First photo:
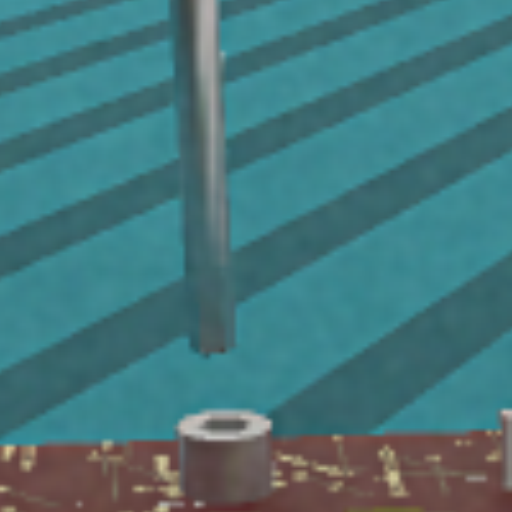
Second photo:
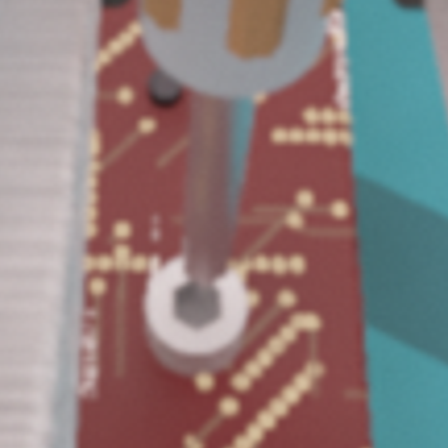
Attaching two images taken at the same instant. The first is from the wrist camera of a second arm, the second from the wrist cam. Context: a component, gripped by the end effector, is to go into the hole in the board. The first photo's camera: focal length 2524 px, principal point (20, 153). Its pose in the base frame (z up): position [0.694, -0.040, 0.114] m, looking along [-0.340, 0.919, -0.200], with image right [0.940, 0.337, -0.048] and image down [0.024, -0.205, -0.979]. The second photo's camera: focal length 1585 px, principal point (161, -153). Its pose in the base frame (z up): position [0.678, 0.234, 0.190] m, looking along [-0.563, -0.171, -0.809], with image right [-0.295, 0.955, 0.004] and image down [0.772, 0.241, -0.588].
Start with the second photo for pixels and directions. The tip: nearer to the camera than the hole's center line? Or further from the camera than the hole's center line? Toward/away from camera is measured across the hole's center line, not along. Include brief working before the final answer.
The second photo: tip at (205, 263), hole at (197, 303)
The first photo: tip at (212, 349), hole at (224, 425)
Let g be the gap along the axis, d the offset away from the second photo's camera, and s the offset to the right in the second photo
s ≈ 0.6 mm
In the second photo it looks 3.9 mm out along the axis: 0.34 g + 0.94 d = 3.9
In the first photo it looks 8.4 mm out along the axis: 0.95 g + 0.02 d + 0.31 s = 8.4
Solving: g = 8.6 mm, d = 1.0 mm
So: further
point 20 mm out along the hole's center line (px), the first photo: (218, 251)
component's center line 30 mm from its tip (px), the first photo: (198, 84)
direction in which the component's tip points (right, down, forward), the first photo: [0.07, 0.98, 0.18]
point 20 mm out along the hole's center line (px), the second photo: (201, 228)
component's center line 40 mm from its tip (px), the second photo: (226, 69)
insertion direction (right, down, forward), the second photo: [0.00, 0.59, 0.81]
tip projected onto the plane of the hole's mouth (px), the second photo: (203, 294)
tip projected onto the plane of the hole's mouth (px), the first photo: (215, 423)
